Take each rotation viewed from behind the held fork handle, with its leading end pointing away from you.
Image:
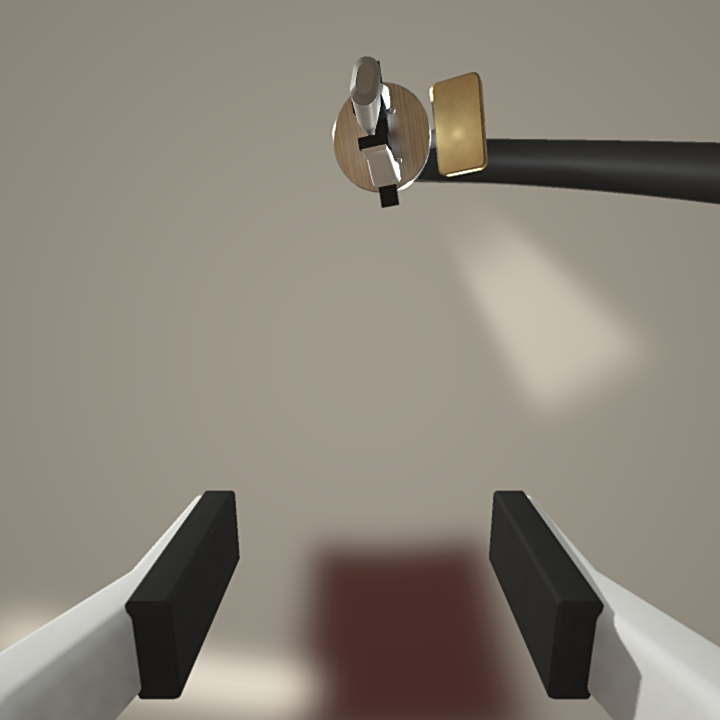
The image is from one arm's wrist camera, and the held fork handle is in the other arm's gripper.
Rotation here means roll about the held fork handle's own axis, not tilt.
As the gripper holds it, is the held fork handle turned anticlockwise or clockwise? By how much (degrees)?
anticlockwise, 22.1 degrees
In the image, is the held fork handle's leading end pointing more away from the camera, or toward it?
toward
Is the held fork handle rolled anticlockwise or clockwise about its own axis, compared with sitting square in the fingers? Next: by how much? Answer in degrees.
anticlockwise, 22.1 degrees
